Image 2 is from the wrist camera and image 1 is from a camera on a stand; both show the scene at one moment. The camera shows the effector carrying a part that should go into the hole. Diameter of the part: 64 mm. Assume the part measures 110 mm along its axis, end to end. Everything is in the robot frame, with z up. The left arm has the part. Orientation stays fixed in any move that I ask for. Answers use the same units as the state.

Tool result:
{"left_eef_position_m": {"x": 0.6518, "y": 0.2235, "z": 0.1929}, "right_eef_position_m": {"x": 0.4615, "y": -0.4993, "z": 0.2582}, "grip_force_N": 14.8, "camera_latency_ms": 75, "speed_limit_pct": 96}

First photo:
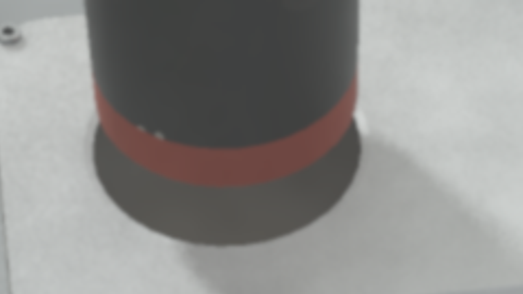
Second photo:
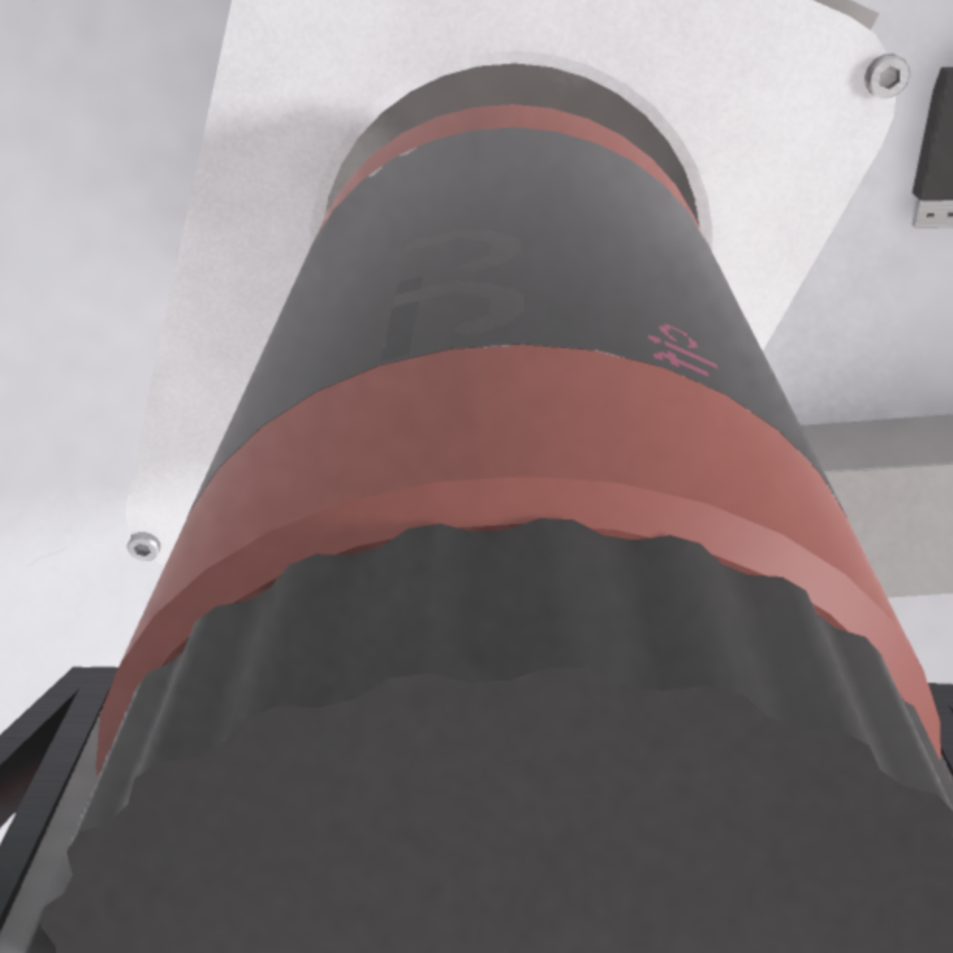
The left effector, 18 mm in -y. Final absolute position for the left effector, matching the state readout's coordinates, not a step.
{"x": 0.6518, "y": 0.2055, "z": 0.1929}
